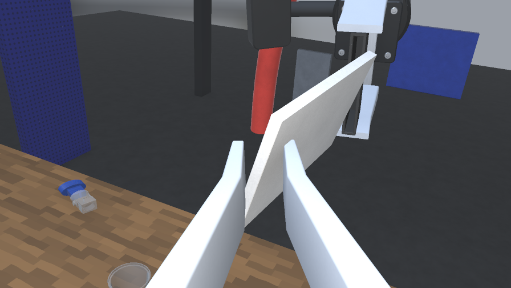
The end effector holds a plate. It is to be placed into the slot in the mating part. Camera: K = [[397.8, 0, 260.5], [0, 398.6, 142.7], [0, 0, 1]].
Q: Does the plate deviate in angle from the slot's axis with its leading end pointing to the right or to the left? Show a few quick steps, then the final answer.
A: Leading end at [348, 101]
50 mm back along its center line: [299, 142]
If it were straight, that would be at [335, 151]
The difference has a component of 37.6 px to the left
At about 2.53 px/mm, that's 37.6 / 2.53 = 14.9 mm
Its back end leans asin(14.9 / 50) = 17° that way, so its leading end points to the right
=> Right

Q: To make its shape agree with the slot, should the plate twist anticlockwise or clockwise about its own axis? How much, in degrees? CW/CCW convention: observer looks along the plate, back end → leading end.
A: Anticlockwise, 20 degrees

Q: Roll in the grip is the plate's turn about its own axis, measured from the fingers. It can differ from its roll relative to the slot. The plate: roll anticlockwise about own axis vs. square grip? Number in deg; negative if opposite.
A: -20

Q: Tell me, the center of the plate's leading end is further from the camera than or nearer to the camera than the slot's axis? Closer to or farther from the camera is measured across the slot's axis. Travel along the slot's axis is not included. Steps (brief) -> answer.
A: Leading end at [348, 101], slot at [353, 87]
Gap along the axis ≈ 26.2 mm
Pushed straight in, it lands at [353, 83]
Its miss has a component of 4.3 px nearer to the camera
Scale that way ≈ 1.72 px/mm
Offset = 4.3 / 1.72 = 2.5 mm
=> Nearer
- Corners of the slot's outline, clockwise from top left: [353, 36], [363, 36], [352, 132], [344, 131]
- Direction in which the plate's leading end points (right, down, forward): [0.56, -0.41, 0.72]
